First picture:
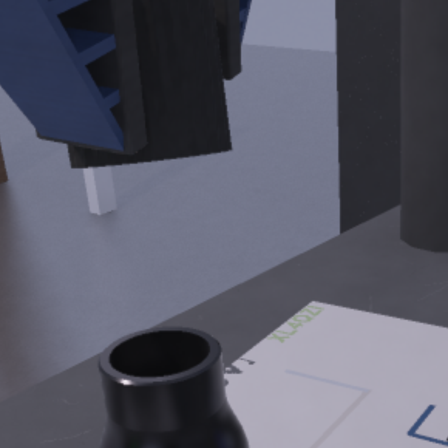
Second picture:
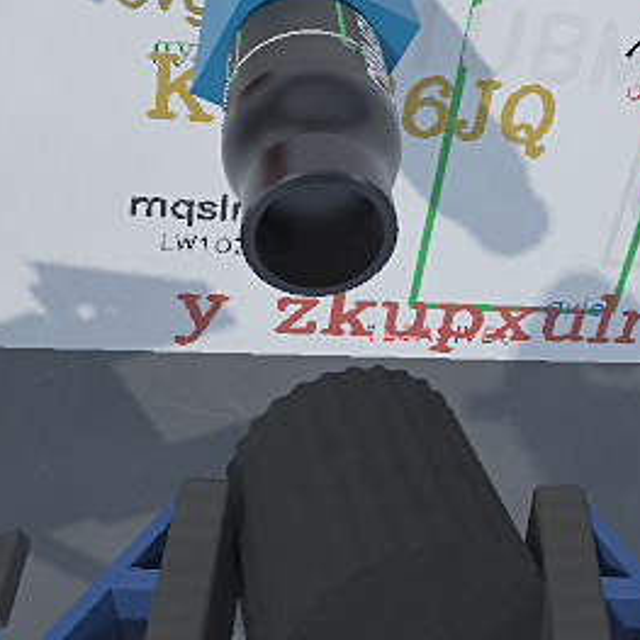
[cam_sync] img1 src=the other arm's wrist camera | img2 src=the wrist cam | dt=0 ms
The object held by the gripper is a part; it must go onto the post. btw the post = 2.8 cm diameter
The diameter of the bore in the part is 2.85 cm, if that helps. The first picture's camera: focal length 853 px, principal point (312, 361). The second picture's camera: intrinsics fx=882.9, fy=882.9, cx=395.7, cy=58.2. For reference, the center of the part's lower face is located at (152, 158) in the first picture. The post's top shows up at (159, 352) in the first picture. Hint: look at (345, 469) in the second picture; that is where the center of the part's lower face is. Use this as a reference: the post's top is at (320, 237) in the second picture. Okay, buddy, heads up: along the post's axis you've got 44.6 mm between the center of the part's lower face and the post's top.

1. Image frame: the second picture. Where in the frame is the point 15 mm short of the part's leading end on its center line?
(377, 561)
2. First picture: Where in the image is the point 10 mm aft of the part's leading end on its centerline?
(145, 107)
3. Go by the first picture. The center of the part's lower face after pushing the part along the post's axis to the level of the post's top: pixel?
(177, 353)
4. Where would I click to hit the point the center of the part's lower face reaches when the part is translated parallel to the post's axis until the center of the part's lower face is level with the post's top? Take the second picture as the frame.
(326, 255)
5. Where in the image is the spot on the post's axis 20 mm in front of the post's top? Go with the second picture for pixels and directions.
(326, 317)
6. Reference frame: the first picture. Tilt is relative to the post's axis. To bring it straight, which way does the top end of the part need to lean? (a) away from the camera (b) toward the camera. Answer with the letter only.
b
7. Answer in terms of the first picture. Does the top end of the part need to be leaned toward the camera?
Yes
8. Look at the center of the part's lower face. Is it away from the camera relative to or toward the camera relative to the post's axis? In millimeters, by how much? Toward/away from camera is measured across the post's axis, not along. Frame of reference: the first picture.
Toward, 1.4 mm
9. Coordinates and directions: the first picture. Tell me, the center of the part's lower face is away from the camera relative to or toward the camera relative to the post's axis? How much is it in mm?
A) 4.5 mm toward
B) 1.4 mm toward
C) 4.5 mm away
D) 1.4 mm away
B
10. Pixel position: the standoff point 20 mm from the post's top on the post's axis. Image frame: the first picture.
(148, 271)
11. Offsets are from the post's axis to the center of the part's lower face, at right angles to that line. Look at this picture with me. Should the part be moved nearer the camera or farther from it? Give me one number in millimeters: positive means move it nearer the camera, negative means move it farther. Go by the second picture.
+4.1 mm
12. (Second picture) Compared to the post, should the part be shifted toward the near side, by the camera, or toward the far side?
Toward the near side, 4.1 mm.
